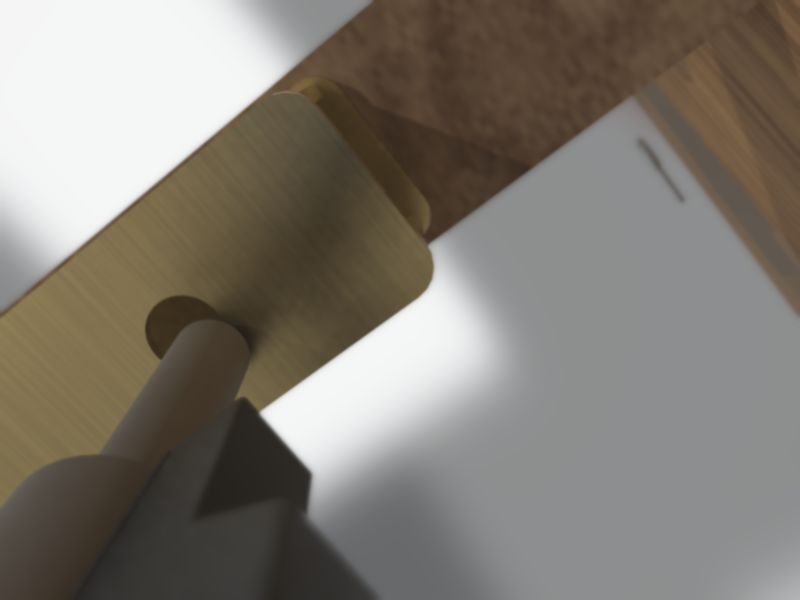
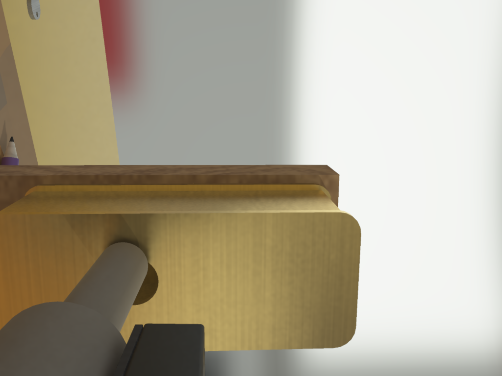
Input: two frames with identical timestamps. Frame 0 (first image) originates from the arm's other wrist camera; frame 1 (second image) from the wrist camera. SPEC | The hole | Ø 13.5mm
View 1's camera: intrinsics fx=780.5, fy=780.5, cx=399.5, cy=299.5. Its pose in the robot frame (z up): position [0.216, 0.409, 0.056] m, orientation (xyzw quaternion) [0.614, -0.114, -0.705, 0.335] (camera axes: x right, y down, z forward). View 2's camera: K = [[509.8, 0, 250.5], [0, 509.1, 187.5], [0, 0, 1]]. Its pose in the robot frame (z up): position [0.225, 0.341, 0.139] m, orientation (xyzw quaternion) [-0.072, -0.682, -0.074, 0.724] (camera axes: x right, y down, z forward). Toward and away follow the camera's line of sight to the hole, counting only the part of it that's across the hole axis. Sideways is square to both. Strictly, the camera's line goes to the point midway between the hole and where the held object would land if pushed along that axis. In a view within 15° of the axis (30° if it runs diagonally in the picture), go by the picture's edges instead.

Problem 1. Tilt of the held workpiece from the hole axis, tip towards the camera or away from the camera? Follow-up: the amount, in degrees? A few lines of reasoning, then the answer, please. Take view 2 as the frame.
Tip at (123, 265)
50 mm back along its center line: (60, 367)
If it were straight, that would be at (66, 374)
The difference has a component of 4.2 px towards the camera
At about 5.6 px/mm, that's 4.2 / 5.6 = 0.8 mm
Its tail end leans asin(0.8 / 50) = 1° that way, so its tip points away from the camera
Answer: Away, 1°

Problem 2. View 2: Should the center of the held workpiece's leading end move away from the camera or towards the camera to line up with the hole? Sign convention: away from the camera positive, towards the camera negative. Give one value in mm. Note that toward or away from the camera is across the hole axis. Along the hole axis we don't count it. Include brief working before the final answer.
View 2: tip at (123, 265), hole at (132, 281)
View 1: tip at (211, 355), hole at (185, 333)
Let g be the gap along the axis, d the offset away from view 2's camera, and s the offset to the right in view 2
s ≈ -3.9 mm
In view 2 it looks -2.9 mm out along the axis: 0.41 g + 0.91 d + 0.03 s = -2.9
In view 1 it looks 0.5 mm out along the axis: 0.46 g - 0.57 d + 0.68 s = 0.5
Solving: g = 2.0 mm, d = -3.9 mm
Answer: 3.9

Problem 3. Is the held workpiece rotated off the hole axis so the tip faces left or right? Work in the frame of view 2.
Right

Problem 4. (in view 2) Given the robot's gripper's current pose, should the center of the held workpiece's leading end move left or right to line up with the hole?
Right

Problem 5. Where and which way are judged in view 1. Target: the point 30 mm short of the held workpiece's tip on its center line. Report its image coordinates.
(160, 450)

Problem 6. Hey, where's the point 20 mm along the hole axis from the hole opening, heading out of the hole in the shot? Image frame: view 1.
(146, 386)

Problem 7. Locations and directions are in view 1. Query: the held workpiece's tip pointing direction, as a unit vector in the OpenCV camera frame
[-0.01, -0.34, 0.94]

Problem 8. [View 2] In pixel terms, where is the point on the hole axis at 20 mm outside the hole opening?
(118, 315)

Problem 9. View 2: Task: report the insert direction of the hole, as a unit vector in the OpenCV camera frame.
[-0.06, -0.21, 0.98]

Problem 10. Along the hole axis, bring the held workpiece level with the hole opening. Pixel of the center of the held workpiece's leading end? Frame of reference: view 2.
(124, 263)

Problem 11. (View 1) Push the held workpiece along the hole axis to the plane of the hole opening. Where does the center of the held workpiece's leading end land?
(214, 350)

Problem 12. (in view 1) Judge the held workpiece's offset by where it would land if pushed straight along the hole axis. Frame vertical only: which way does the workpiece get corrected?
Toward the top

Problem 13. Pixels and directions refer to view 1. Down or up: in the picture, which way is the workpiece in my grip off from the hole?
down

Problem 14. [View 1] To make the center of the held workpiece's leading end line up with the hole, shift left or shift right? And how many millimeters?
Left, 4.7 mm

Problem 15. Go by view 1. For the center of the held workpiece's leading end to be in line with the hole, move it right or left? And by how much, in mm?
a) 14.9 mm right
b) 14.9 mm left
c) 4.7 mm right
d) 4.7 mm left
d
